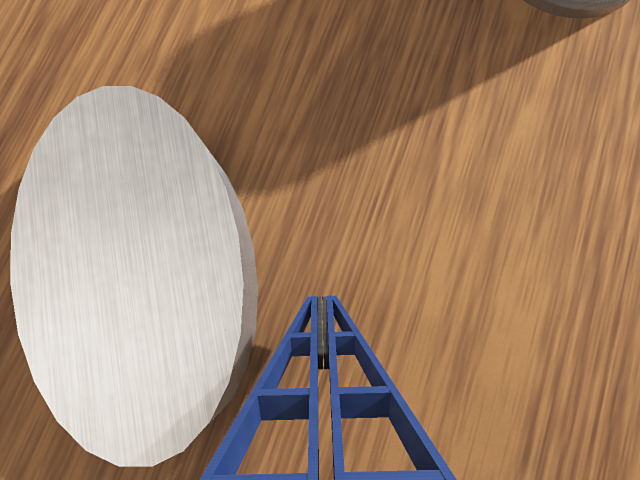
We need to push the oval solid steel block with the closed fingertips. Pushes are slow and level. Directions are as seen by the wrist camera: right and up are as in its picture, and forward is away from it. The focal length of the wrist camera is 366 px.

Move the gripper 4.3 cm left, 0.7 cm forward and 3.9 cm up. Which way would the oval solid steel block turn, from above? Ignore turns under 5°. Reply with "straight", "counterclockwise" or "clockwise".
counterclockwise

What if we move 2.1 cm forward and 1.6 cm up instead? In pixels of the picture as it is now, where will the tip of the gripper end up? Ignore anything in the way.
(321, 254)

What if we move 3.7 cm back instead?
(322, 329)

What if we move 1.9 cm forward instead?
(321, 295)

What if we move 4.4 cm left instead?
(191, 303)

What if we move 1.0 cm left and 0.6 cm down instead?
(291, 321)
